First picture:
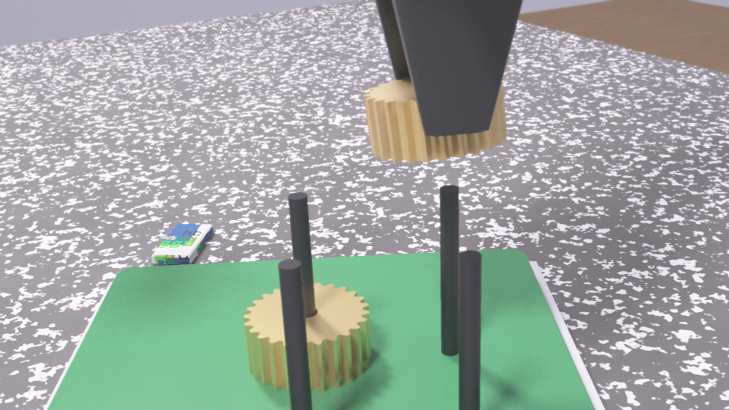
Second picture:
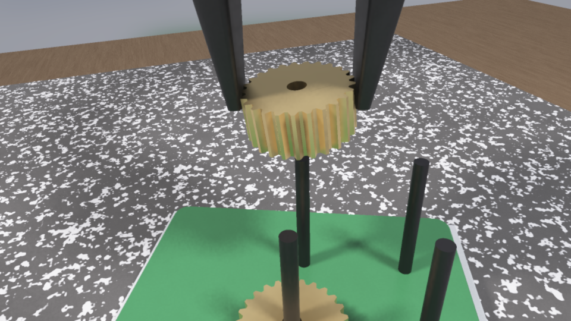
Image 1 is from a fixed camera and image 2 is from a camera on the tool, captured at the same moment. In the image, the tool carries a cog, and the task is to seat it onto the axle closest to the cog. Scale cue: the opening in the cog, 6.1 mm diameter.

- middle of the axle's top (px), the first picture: [449, 188]

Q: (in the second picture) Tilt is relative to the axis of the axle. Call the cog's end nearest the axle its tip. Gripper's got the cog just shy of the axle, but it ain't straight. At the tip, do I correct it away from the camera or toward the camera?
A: Toward

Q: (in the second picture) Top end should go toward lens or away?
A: away
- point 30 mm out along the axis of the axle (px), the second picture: [300, 73]
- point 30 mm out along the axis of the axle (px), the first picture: [448, 76]

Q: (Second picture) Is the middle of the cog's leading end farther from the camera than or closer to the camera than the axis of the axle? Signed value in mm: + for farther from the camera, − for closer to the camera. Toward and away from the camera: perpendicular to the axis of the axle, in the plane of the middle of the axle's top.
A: -3

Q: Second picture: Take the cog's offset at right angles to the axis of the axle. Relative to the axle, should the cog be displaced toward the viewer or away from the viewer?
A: Away from the viewer

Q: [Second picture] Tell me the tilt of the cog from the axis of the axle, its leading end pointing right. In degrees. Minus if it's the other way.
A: +5

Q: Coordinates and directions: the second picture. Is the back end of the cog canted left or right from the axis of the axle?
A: left
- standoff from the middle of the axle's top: 13 mm
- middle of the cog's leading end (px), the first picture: [439, 142]
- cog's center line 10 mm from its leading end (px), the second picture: [298, 100]
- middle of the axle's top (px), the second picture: [302, 157]
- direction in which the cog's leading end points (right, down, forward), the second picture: [0.13, 0.80, 0.59]
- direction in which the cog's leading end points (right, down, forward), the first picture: [0.14, 0.94, 0.31]
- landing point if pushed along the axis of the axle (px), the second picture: [302, 161]
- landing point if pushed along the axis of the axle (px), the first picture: [439, 189]
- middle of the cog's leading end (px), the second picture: [301, 127]

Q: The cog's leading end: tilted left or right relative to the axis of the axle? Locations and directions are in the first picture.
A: right
